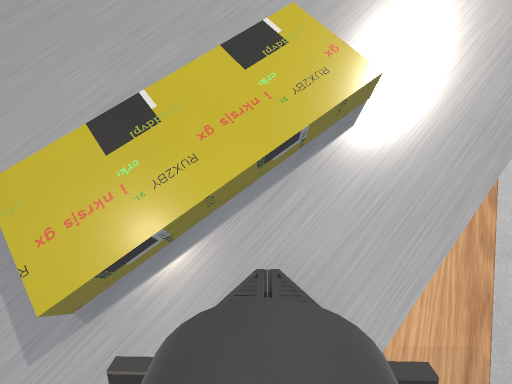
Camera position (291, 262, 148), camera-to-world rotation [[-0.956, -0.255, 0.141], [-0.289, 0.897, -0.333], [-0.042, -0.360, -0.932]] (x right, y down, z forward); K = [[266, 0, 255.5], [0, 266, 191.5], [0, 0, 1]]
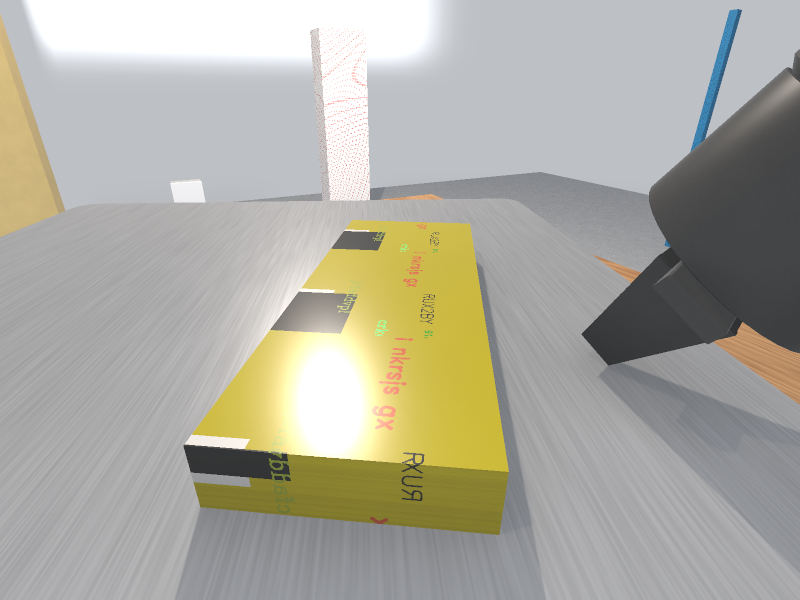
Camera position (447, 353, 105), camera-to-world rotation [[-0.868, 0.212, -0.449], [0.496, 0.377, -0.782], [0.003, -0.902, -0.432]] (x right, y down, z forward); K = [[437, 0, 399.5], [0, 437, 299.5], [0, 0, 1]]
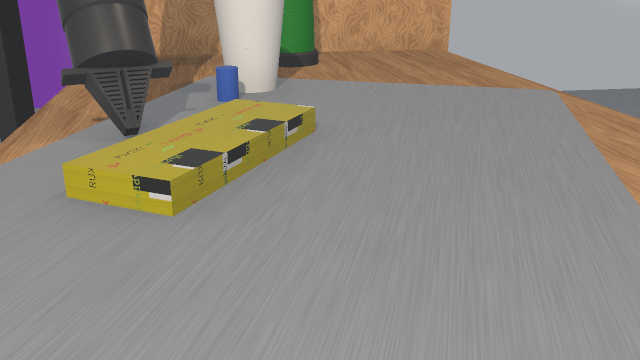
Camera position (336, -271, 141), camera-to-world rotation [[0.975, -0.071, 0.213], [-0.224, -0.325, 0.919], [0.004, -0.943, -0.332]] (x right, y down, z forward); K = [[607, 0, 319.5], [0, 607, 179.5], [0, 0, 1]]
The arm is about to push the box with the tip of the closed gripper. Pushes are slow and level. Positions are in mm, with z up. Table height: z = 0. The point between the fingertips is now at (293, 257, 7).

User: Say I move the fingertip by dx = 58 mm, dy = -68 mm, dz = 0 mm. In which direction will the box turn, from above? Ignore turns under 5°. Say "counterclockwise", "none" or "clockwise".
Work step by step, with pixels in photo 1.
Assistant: The push goes from (267, 283) to (206, 143).
In photo 1, it goes mostly up.
The center of mass is at (198, 135). Projected to the push's height, it's at (200, 139).
The push's line passes through the center of mass.
Pushing up, through the center of mass, slides it with almost no turn.
Answer: none
